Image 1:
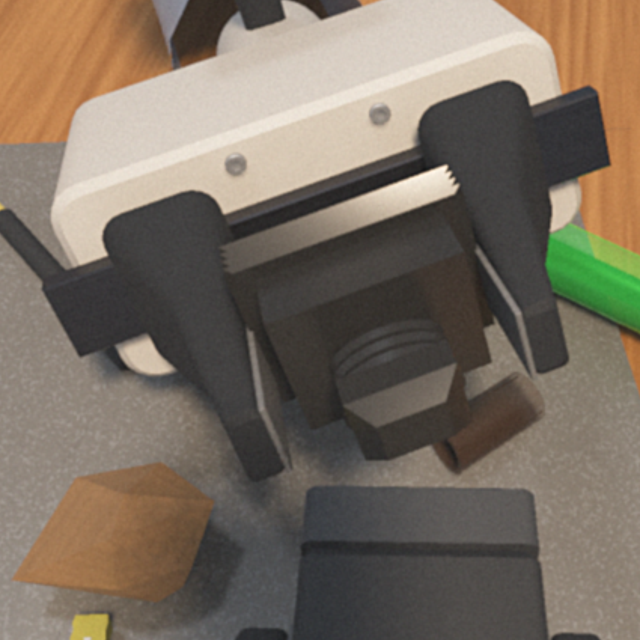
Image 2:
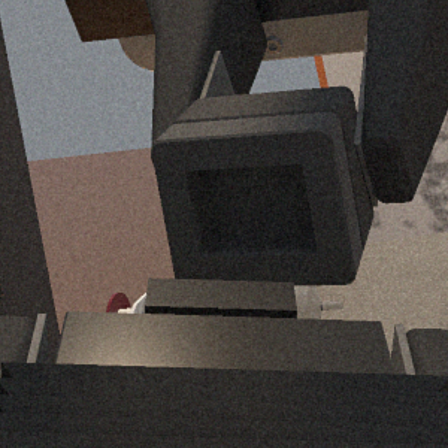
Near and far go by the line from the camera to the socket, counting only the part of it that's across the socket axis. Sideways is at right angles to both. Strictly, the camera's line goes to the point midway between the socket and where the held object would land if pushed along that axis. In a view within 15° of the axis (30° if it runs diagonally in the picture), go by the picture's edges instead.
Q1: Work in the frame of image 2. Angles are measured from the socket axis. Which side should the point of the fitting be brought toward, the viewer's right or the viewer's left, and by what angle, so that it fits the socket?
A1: The viewer's right, 18°

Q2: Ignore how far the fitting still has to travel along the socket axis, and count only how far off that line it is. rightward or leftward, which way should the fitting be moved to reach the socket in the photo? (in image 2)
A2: leftward

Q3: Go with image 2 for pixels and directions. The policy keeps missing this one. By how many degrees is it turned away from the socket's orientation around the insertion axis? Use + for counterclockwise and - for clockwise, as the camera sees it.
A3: -13°

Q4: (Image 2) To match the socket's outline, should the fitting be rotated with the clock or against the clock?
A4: against

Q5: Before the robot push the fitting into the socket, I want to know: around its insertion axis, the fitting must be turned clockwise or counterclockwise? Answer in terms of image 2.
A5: Counterclockwise

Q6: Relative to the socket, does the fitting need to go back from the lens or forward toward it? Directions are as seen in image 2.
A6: Forward toward the lens, 3.9 mm.

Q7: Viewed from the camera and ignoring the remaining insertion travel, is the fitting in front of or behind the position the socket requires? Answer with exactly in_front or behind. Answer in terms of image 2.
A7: behind
